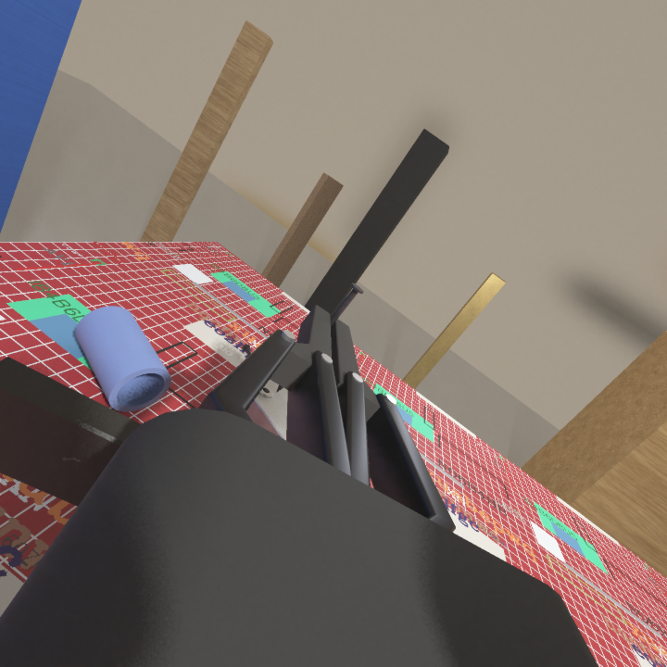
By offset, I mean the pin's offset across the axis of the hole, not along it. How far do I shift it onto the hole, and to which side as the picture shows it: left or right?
4.8 mm to the left

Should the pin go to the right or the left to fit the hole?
It should go to the left.

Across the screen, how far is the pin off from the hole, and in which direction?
4.8 mm to the right

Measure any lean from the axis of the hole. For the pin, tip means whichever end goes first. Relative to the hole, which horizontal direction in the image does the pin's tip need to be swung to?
Right

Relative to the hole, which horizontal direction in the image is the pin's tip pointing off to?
Left

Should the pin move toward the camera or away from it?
away

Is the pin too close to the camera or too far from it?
Too close
